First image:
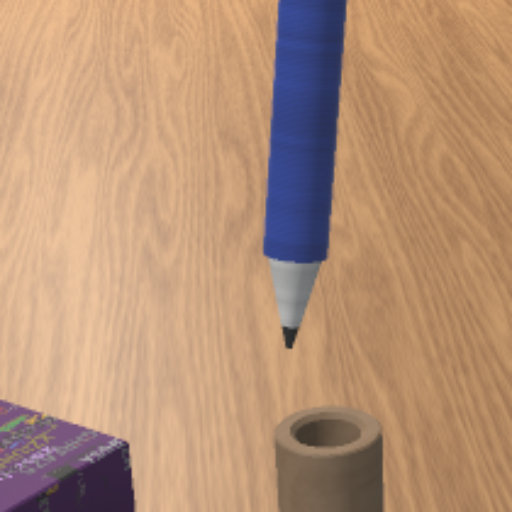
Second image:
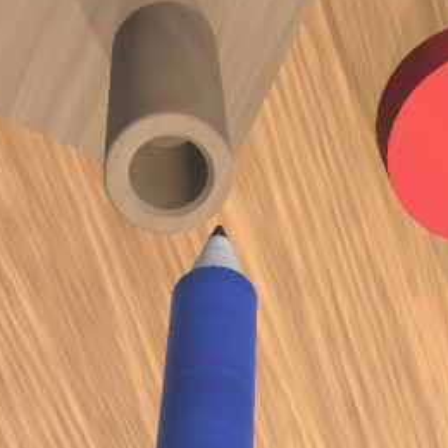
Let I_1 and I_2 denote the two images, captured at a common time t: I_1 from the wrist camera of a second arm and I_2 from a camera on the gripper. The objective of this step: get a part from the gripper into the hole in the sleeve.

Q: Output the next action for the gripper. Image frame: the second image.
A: Tilt the part's rear end 5° to the right and 9° nearer to the camera, pivoting on its leading end. Shift the part 7.2 mm to the left and 2.4 mm nearer to the camera. Then slide it straight in.
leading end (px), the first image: [289, 347]
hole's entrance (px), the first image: [328, 429]
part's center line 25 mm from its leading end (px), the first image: [298, 217]
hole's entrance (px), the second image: [168, 175]
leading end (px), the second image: [219, 228]
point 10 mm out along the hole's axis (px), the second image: [169, 201]
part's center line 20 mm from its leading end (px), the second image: [213, 309]
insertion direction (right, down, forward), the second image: [0.01, -0.54, 0.84]
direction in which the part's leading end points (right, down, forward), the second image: [0.08, -0.66, 0.74]
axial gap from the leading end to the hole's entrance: 15.8 mm
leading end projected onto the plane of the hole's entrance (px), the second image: [214, 186]
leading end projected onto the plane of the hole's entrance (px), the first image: [293, 422]
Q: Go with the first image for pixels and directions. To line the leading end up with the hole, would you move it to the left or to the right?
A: right
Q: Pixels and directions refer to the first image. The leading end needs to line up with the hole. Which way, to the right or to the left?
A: right
